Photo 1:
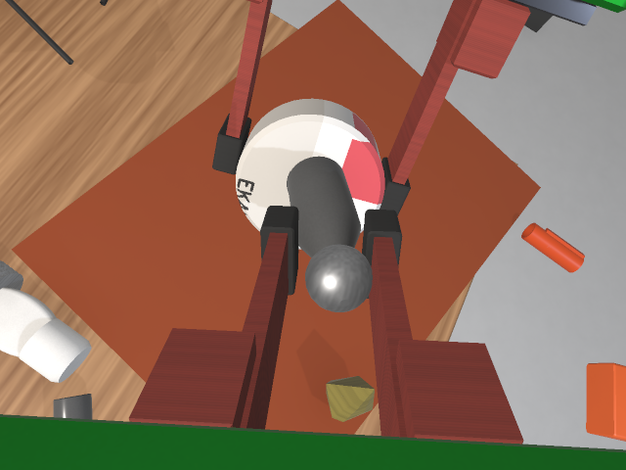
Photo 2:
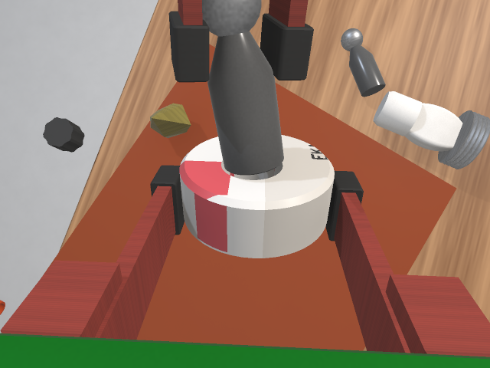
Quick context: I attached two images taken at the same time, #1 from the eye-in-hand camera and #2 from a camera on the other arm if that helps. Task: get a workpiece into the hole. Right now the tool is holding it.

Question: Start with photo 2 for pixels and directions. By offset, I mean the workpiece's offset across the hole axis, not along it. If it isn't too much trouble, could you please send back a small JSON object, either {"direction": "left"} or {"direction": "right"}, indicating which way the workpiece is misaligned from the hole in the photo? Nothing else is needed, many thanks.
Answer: {"direction": "right"}
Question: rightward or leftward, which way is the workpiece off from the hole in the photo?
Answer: rightward
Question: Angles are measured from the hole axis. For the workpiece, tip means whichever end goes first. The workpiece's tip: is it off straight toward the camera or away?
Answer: Toward, by 4.8°.
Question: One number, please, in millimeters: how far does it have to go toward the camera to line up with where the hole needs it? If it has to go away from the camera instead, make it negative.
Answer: -2.3 mm
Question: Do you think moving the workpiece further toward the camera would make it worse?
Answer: Yes
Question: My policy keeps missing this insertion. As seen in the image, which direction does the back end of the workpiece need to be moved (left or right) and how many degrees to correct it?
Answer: Right, 9.9 degrees
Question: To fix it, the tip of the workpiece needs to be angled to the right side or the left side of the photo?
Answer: It needs to be angled to the left side.
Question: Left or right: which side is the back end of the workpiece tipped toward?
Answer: Left
